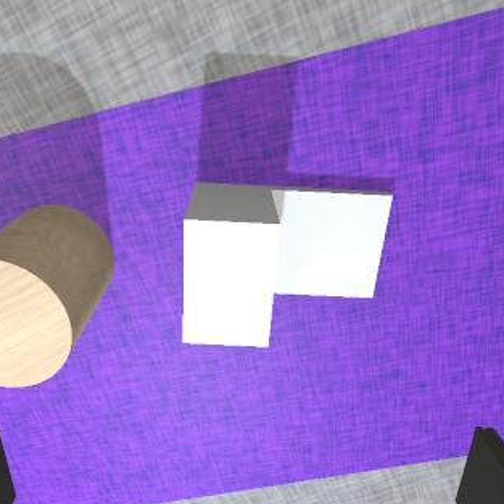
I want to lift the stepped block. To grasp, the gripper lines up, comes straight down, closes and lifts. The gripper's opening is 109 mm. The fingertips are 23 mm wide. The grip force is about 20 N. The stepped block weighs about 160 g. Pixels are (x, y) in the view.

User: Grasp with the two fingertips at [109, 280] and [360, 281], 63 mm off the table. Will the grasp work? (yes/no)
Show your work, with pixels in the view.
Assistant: Way in: clear.
The fingers overlap it by 7 mm from their tips.
Width at the pads: 39 mm
Once gripped, the pads press on it head-on.
Weight: about 160 g
Center of mass: [247, 255], 10 mm horizontally from the middle of where it's gripped
The pads can hold that.
Answer: yes
